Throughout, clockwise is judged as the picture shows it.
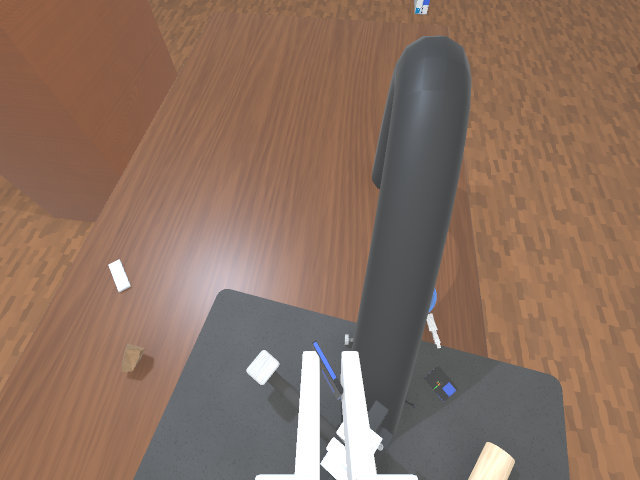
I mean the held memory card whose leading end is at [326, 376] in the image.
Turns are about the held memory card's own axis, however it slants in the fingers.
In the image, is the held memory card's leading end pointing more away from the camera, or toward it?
Away
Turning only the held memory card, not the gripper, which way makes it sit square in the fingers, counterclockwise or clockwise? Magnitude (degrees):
Clockwise, 30°
